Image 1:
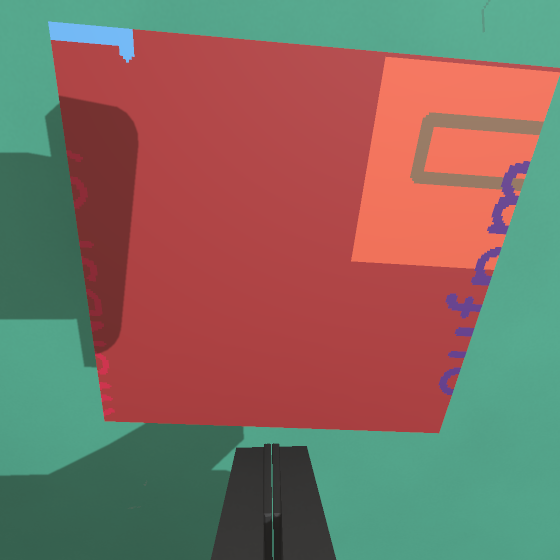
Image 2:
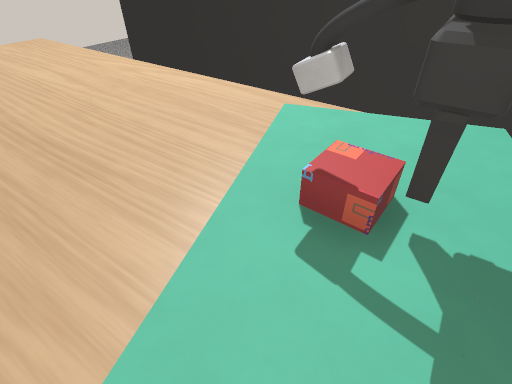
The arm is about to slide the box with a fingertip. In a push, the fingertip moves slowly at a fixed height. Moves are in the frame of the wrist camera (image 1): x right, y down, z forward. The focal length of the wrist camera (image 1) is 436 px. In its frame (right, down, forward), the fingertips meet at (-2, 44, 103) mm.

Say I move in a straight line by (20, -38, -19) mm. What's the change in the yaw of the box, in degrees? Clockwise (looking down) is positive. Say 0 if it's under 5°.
-20

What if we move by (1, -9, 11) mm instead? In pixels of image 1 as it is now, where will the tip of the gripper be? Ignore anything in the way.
(276, 414)
